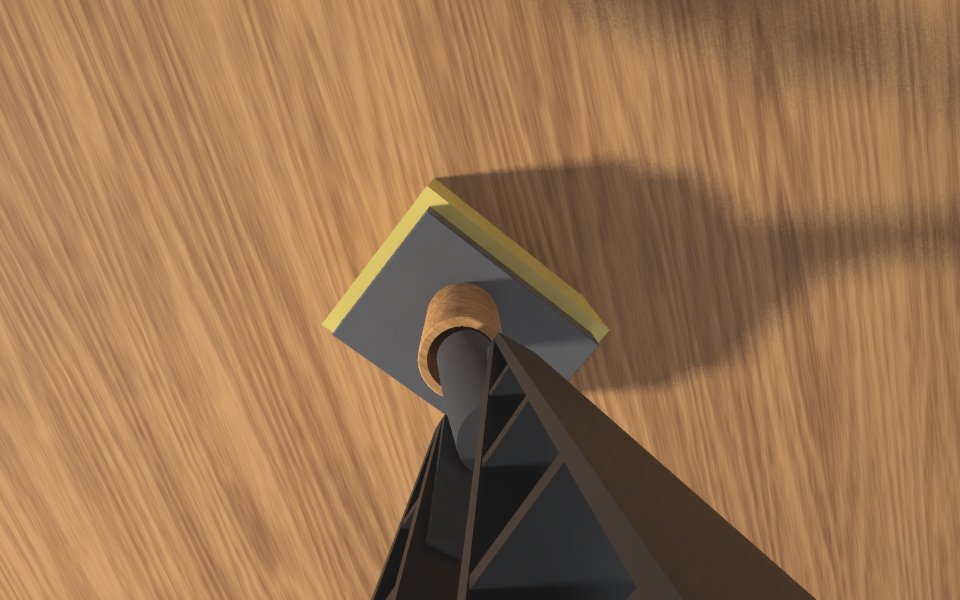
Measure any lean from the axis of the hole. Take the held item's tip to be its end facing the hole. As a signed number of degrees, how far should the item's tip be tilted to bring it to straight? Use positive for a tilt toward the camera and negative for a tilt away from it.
-6°
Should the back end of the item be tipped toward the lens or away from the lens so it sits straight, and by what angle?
Toward the lens, 6°
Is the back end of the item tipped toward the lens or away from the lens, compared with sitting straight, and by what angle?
Away from the lens, 6°
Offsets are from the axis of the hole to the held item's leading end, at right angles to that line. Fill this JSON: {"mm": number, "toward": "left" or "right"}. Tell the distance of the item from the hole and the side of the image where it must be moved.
{"mm": 0.7, "toward": "left"}
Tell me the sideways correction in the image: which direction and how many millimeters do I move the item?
Left, 0.7 mm
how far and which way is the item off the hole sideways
0.7 mm right
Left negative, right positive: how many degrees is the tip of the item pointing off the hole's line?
-11°
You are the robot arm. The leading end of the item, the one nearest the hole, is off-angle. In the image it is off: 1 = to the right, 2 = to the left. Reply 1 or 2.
2
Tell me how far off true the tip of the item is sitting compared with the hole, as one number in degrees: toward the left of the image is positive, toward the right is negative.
11°
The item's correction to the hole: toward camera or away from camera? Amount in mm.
Away from camera, 1.9 mm.
